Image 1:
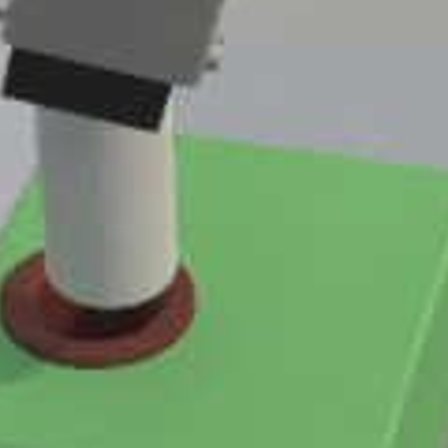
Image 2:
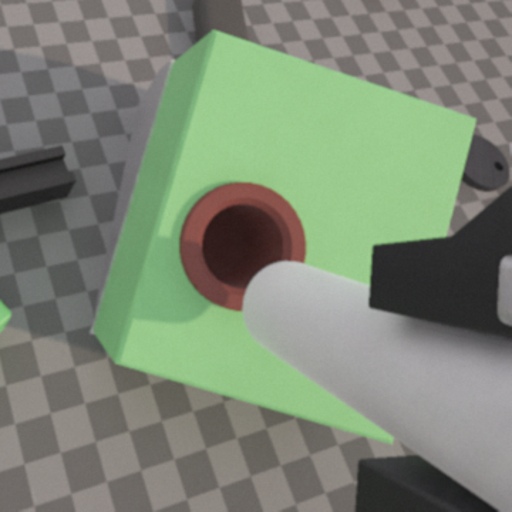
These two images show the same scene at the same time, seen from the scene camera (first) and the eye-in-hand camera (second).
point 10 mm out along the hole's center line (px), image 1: [92, 240]
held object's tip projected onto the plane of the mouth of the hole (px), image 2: [258, 296]
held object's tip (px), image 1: [110, 262]

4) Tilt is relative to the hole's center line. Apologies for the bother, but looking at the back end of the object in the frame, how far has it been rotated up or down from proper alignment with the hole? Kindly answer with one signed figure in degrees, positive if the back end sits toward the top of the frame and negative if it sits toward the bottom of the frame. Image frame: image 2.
-3.2°
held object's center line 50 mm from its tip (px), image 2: [479, 402]
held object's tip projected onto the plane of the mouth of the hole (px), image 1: [115, 341]
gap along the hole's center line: 14.4 mm
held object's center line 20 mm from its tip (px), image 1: [104, 153]

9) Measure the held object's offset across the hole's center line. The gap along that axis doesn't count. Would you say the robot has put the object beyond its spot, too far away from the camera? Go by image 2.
Yes
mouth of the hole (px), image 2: [245, 246]
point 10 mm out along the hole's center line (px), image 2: [263, 250]
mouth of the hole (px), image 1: [96, 294]

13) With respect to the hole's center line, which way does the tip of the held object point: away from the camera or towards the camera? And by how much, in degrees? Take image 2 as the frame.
towards, 1.4°

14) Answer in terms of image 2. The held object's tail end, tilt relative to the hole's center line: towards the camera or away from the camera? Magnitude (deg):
away, 1.4°
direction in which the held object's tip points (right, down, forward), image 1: [0.08, 0.84, 0.54]
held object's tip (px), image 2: [287, 307]
